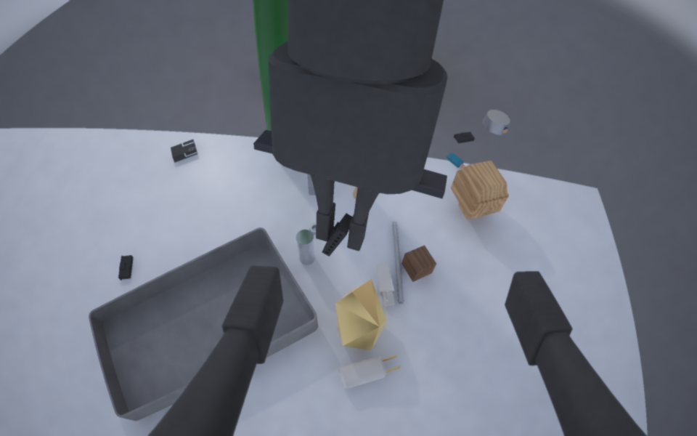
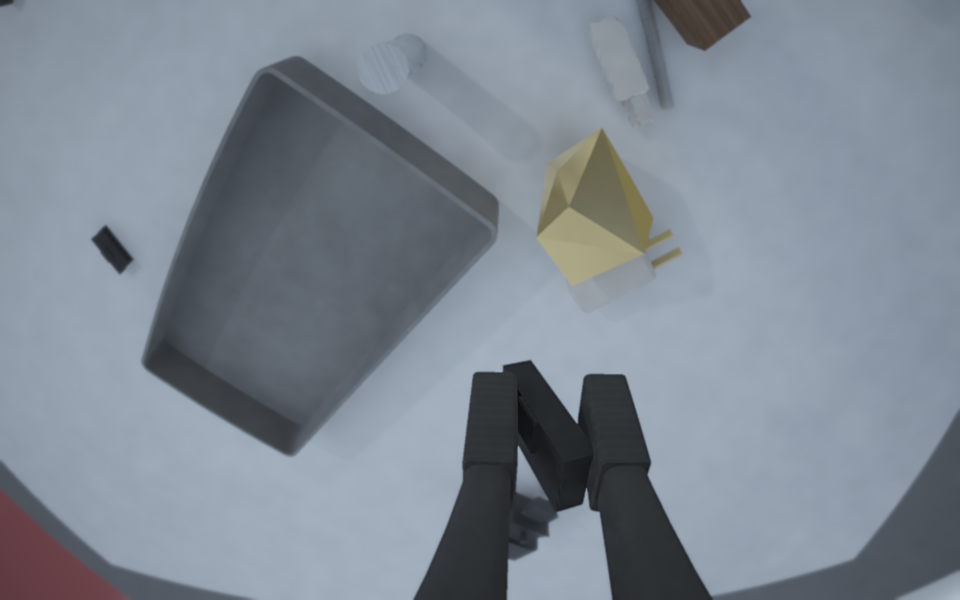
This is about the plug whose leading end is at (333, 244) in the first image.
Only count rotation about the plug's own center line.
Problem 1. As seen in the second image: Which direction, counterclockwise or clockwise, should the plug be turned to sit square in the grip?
clockwise
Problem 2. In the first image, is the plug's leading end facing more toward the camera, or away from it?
toward
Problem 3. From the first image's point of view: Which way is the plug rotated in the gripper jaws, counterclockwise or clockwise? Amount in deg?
clockwise, 21°
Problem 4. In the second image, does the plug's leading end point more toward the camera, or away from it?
away
